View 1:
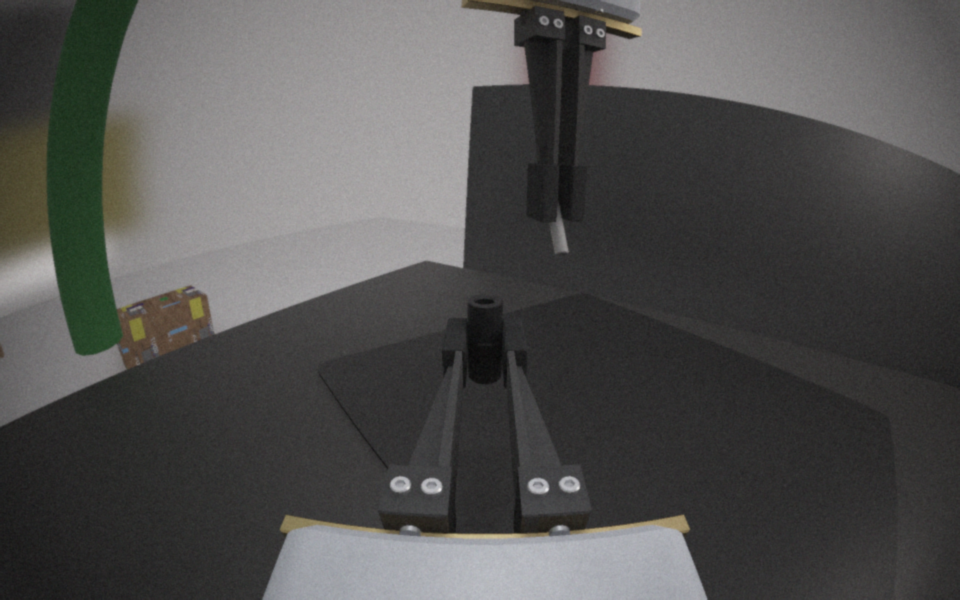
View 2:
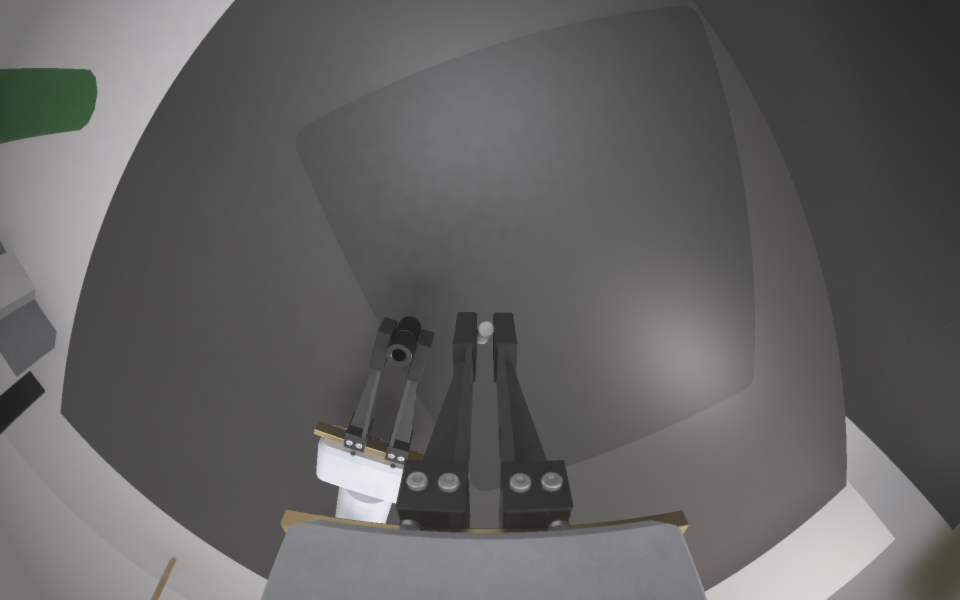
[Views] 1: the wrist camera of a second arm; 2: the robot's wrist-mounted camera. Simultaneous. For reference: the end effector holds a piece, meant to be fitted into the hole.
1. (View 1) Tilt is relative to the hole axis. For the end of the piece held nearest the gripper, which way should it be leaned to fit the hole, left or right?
right

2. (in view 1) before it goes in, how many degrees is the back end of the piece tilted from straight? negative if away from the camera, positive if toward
-32.9°

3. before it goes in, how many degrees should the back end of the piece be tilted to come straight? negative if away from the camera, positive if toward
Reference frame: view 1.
+32.9°

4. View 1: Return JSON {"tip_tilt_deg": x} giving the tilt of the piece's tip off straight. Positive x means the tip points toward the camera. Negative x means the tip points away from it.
{"tip_tilt_deg": 32.9}

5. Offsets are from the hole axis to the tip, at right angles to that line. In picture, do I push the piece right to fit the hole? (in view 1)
No

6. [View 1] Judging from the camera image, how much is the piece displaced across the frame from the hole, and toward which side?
37.6 mm toward the right

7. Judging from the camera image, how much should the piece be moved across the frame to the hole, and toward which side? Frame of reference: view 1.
37.6 mm toward the left

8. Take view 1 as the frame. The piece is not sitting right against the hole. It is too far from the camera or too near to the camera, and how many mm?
Too far from the camera, by 40.4 mm.

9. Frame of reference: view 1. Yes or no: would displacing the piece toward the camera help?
Yes
